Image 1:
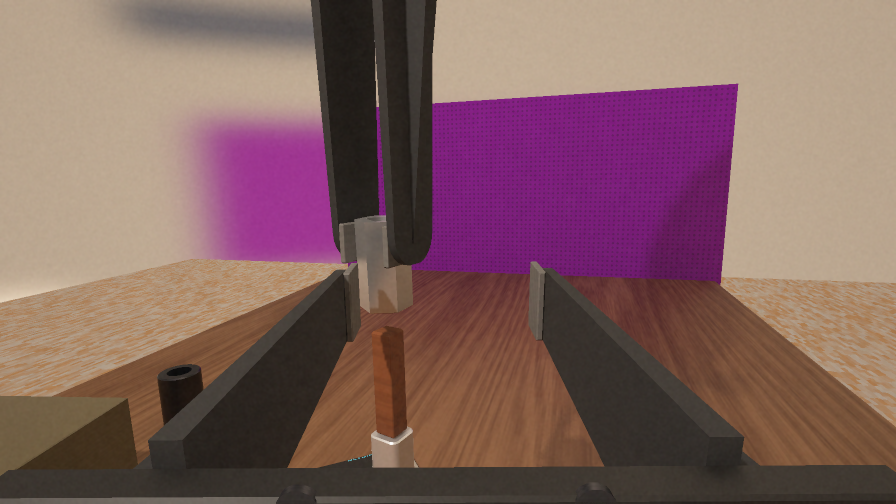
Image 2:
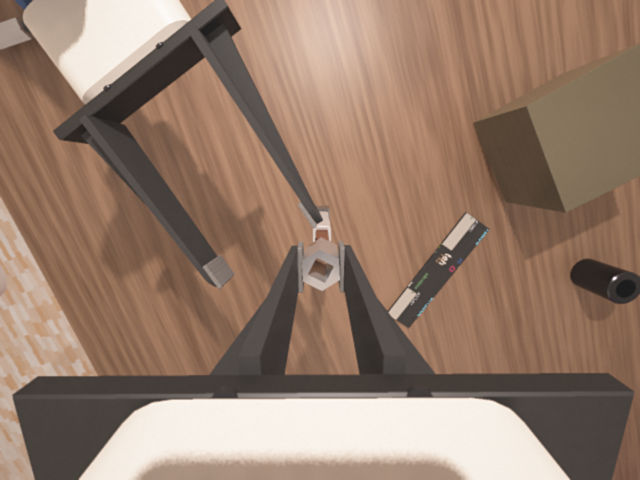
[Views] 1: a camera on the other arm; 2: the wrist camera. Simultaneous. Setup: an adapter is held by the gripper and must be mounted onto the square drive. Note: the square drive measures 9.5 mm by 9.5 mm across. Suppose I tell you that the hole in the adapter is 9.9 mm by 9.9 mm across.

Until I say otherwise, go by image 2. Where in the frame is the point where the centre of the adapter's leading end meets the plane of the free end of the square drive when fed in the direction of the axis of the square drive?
[322, 250]
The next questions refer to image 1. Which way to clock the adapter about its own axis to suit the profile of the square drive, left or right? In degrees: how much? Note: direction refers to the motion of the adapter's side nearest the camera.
right, 27.1°
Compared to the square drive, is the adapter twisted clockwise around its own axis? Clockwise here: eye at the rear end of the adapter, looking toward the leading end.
yes
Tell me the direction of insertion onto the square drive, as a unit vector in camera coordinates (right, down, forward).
[0.02, 0.98, 0.18]
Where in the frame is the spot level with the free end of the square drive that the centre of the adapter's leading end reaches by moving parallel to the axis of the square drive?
[387, 329]
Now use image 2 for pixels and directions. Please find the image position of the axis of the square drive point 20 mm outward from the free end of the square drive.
[322, 258]
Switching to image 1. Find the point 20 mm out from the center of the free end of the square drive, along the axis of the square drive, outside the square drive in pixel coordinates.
[385, 281]
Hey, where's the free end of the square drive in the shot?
[387, 329]
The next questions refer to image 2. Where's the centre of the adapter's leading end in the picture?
[322, 254]
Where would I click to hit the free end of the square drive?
[322, 250]
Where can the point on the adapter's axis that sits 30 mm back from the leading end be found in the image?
[321, 267]
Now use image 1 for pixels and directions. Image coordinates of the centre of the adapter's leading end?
[386, 305]
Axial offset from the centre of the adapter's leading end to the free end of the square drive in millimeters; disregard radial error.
10.0 mm
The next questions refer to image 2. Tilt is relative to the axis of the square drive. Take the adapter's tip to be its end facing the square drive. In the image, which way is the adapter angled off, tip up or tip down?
Tip down
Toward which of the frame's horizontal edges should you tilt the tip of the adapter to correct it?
Toward the top edge
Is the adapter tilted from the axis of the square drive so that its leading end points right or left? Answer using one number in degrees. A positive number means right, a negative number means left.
1.3
